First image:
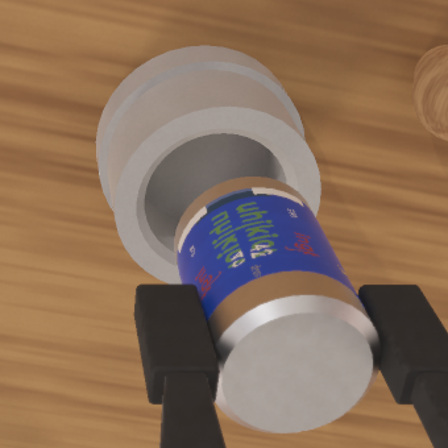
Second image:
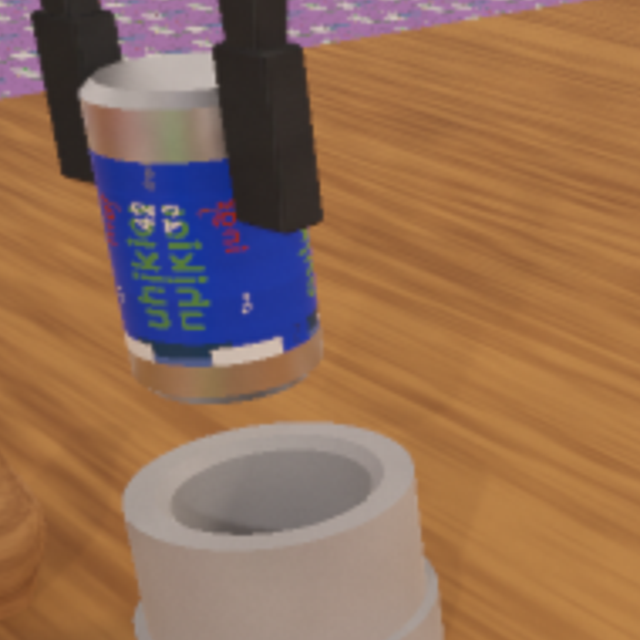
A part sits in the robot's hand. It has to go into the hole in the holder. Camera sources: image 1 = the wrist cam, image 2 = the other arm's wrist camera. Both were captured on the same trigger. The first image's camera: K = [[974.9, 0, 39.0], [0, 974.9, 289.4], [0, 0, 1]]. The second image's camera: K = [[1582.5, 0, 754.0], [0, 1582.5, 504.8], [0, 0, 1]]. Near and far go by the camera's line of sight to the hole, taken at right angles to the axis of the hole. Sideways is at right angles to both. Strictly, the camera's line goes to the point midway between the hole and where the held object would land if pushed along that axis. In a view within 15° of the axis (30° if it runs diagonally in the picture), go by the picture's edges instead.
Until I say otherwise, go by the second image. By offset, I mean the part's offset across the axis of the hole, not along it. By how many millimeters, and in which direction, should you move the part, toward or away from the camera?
0.8 mm away from the camera
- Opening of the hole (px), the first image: (217, 203)
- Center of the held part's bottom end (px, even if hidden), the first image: (242, 235)
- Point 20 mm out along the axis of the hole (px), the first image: (233, 248)
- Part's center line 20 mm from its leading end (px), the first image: (263, 288)
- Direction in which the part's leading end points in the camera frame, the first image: [-0.01, -0.54, 0.84]
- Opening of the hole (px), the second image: (271, 481)
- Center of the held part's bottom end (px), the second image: (231, 372)
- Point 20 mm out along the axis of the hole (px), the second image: (253, 368)
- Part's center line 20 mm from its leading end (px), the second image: (211, 249)
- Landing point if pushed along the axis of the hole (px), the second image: (249, 486)
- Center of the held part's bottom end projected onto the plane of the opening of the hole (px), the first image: (225, 190)

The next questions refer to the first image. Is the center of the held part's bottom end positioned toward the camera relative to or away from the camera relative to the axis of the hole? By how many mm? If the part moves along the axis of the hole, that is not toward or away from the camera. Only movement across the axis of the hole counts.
2.3 mm toward
